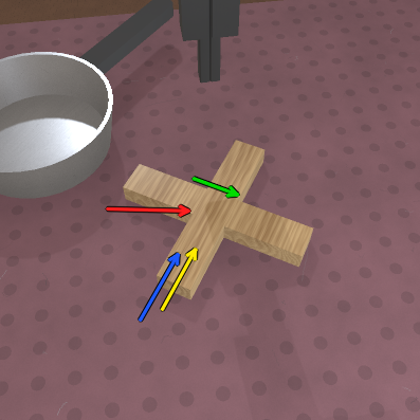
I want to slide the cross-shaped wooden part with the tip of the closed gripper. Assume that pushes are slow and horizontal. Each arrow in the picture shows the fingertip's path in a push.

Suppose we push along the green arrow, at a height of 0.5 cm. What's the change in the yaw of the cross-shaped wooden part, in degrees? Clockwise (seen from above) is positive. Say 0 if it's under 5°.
20
